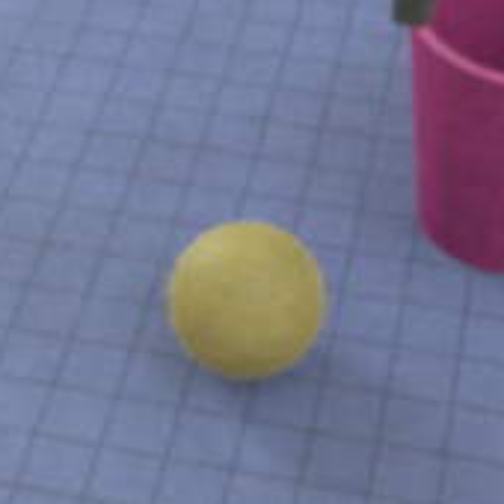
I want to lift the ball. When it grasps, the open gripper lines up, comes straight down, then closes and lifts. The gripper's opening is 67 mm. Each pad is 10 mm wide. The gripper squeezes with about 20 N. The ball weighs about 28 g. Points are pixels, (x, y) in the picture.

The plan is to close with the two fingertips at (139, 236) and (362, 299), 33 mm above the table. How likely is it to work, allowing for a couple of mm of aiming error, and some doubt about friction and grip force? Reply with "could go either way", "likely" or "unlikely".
could go either way
